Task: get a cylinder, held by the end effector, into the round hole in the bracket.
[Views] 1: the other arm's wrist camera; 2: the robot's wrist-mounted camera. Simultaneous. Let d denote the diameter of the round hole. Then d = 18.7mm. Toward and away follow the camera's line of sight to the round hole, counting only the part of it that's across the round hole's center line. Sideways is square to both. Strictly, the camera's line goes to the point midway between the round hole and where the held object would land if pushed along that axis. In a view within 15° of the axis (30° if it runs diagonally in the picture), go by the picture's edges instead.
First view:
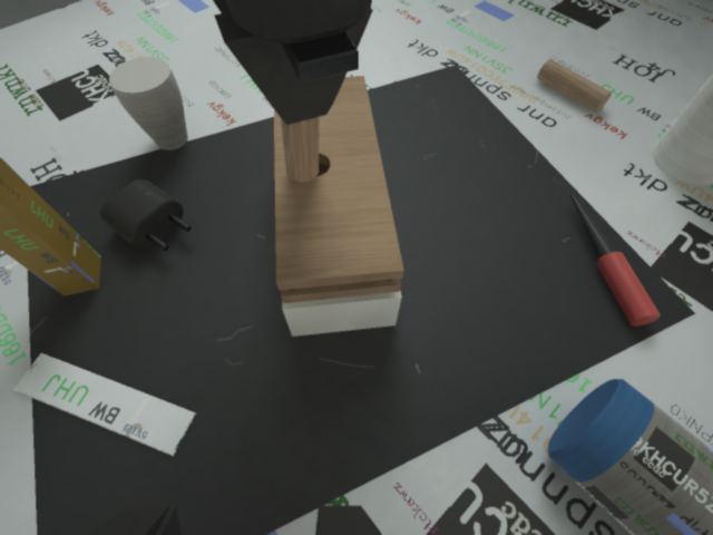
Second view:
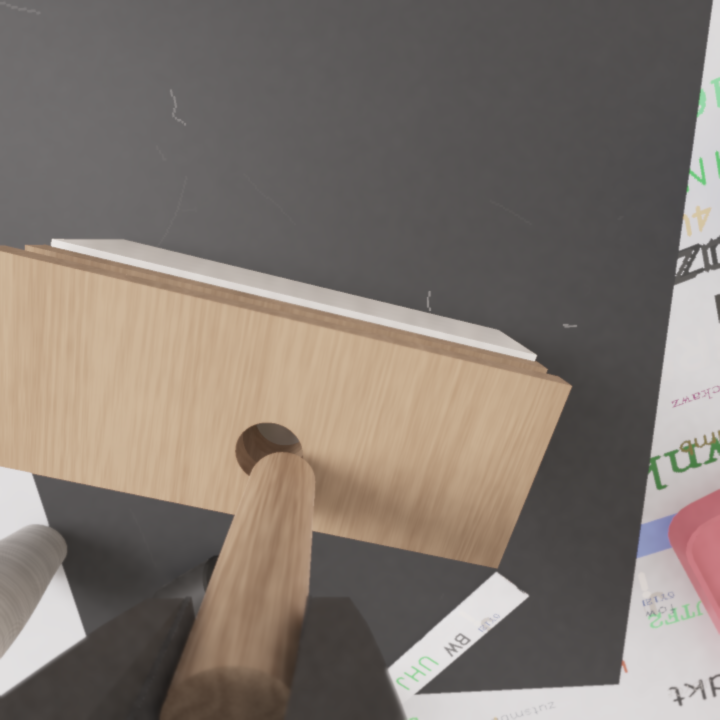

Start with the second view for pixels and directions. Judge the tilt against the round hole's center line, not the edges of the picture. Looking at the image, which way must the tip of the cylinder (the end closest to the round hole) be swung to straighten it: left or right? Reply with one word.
right

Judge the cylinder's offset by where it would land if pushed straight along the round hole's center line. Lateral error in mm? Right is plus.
6.2 mm

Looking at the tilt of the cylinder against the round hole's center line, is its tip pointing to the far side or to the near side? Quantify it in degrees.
Far side, 5 degrees

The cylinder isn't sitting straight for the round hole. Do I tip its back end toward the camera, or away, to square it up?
Away

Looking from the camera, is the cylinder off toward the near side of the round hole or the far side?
Far side

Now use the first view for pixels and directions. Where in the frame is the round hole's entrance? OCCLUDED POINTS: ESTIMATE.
[313, 164]

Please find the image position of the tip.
[302, 169]

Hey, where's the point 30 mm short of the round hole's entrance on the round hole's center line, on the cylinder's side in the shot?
[308, 120]

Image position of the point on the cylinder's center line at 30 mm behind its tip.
[300, 127]

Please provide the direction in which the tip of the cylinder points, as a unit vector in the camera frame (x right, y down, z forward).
[-0.09, 0.47, 0.88]

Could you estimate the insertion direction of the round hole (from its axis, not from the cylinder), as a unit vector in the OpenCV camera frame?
[0.00, 0.51, 0.86]

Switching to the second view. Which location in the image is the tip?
[282, 482]

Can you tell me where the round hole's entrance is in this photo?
[269, 453]

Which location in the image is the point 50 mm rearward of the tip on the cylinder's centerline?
[246, 648]

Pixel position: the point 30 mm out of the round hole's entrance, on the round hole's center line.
[237, 527]

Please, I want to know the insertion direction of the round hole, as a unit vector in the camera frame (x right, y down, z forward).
[0.00, -0.27, 0.96]

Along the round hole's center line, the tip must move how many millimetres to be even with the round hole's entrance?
2.4 mm

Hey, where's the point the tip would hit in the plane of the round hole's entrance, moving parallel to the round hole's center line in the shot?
[284, 477]

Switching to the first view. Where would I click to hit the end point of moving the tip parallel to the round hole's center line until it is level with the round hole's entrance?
[302, 172]

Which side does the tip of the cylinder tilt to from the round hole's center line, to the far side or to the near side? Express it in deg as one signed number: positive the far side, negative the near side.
4

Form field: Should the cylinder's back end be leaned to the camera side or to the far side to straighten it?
The back end should be leaned 4° to the far side.

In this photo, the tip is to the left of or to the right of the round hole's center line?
Left

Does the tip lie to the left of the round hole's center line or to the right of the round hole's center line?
Left
